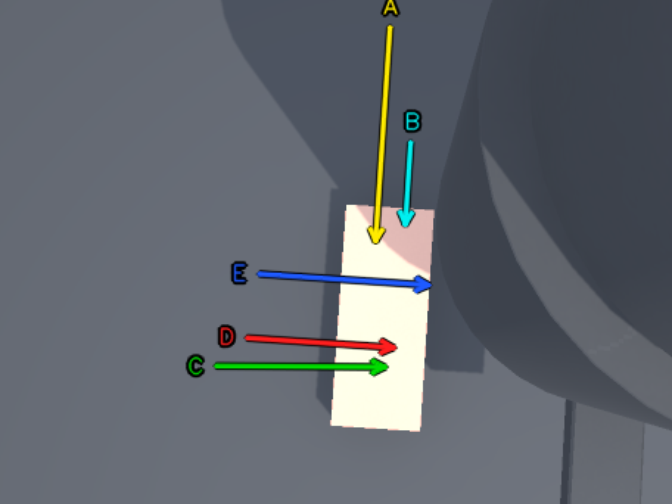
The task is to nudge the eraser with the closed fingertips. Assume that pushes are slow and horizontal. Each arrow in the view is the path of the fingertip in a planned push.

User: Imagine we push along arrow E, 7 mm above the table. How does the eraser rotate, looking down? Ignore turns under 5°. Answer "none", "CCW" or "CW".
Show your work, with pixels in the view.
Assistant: The push goes from (259, 274) to (428, 285).
In the view, it goes mostly right.
The center of mass is at (383, 318).
The push's line passes above the center of mass.
Pushing right, above the center of mass, turns it clockwise.
Answer: CW
